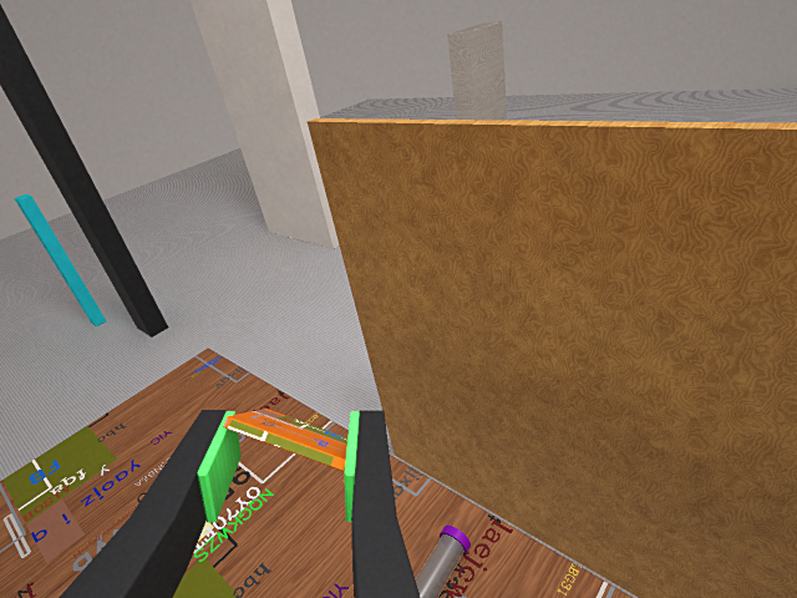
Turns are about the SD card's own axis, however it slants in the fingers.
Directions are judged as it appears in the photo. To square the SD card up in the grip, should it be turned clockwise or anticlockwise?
Anticlockwise
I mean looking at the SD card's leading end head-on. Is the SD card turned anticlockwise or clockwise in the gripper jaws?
Anticlockwise
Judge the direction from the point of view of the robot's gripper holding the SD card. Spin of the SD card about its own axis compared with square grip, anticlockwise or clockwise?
Clockwise
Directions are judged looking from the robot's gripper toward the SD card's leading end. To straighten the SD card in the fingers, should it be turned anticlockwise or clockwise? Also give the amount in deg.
19.2° anticlockwise
